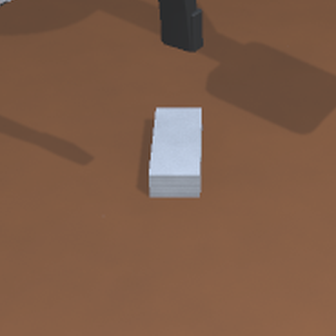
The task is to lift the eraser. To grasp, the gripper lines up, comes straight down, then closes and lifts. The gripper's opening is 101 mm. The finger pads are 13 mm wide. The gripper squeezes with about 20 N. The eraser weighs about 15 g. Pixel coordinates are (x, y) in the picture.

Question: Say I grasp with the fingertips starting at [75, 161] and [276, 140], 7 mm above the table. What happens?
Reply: It's held firmly, and lifts cleanly.
